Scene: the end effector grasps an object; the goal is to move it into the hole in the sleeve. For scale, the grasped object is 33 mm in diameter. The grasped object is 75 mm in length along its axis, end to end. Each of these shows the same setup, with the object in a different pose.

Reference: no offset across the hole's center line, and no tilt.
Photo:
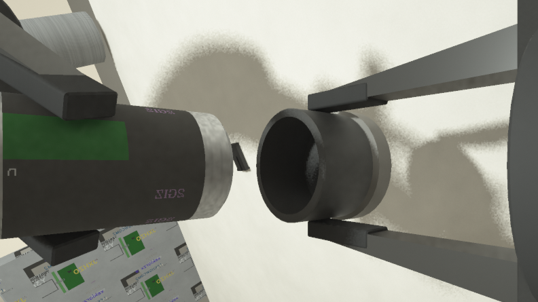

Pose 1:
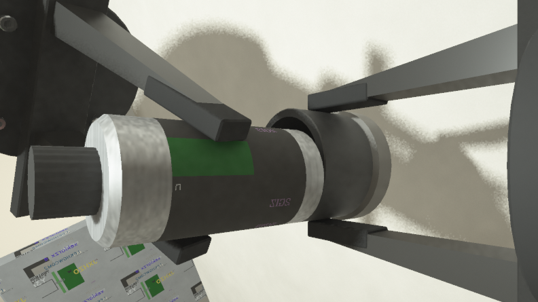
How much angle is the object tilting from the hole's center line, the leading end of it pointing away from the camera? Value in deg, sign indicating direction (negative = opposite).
0
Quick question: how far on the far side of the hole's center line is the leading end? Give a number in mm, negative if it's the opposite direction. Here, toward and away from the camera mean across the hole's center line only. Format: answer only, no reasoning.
-7
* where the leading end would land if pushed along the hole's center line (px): [297, 176]
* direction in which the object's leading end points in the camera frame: [0.73, 0.00, 0.68]
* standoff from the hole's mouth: 0 mm

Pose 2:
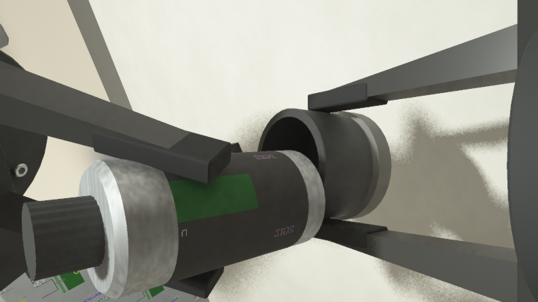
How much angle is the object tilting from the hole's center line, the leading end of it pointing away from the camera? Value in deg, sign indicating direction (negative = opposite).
3
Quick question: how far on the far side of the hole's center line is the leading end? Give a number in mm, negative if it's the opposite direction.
-7
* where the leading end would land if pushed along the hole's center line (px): [299, 195]
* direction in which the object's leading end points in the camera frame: [0.69, -0.07, 0.72]
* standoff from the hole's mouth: 1 mm

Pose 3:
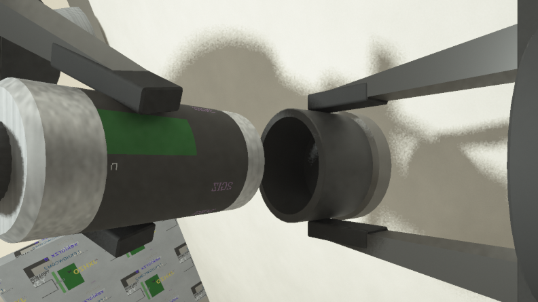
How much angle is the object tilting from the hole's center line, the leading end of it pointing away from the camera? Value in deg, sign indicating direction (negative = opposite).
16
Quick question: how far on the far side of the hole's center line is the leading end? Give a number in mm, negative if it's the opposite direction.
3
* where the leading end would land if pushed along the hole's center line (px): [281, 161]
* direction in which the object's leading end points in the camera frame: [0.51, -0.01, 0.86]
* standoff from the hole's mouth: 21 mm
